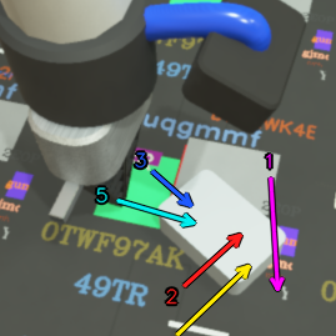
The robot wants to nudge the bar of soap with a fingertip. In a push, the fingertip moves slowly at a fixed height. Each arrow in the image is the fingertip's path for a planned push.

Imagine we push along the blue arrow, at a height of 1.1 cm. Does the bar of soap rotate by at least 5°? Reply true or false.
false
